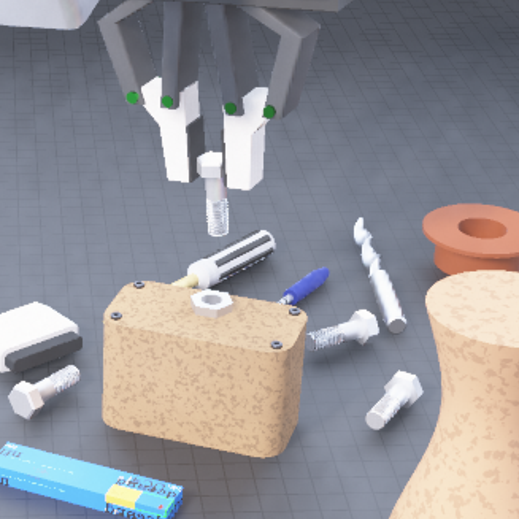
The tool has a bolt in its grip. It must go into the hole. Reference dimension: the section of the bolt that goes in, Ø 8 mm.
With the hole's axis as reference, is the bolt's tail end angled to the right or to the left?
left
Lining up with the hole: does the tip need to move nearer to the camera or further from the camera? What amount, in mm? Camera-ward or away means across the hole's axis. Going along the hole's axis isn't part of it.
nearer, 25 mm
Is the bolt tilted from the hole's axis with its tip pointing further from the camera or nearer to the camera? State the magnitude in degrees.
nearer, 1°
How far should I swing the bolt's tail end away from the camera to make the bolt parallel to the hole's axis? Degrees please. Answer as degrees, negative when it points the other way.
-1
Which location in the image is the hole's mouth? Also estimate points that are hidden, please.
(211, 299)
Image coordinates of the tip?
(218, 232)
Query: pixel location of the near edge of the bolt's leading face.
(218, 236)
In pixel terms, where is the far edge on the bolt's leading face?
(218, 228)
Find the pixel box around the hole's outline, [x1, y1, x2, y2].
[200, 294, 222, 304]
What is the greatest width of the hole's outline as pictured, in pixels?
22 px
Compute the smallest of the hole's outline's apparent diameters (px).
10 px
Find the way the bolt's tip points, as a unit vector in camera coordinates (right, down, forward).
[0.10, 0.87, 0.48]
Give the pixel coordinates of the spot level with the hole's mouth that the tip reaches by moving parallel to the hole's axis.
(216, 270)
